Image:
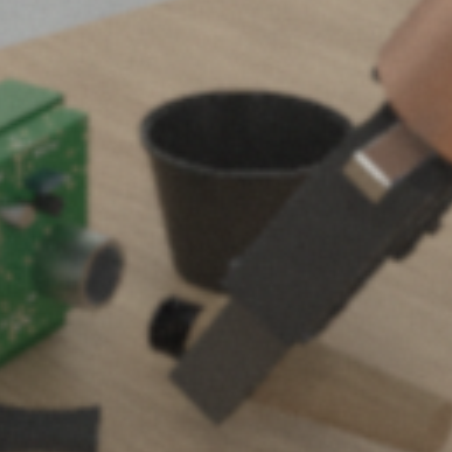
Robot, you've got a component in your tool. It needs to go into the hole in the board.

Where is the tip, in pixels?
[163, 322]
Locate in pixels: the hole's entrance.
[103, 275]
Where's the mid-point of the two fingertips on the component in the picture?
[238, 363]
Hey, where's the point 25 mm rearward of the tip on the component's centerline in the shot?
[245, 354]
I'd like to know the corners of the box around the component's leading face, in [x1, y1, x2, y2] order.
[146, 295, 179, 349]
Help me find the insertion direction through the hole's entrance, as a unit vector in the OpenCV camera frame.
[-0.82, -0.25, 0.52]
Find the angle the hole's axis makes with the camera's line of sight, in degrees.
59
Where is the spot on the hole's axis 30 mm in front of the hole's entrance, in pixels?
[200, 308]
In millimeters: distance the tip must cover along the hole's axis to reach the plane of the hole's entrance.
19.8 mm
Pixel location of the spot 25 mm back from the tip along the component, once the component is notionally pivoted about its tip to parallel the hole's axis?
[246, 351]
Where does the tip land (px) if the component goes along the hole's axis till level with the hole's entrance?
[100, 301]
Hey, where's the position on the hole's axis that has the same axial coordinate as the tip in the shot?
[166, 296]
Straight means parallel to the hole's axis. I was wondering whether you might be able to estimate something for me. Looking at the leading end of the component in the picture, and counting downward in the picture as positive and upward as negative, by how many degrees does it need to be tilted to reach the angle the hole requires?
+2°
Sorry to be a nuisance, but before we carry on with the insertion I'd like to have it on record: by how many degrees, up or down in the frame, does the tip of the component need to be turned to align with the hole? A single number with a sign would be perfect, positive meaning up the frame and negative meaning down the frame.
-2°
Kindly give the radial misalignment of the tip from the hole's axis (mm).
7.1
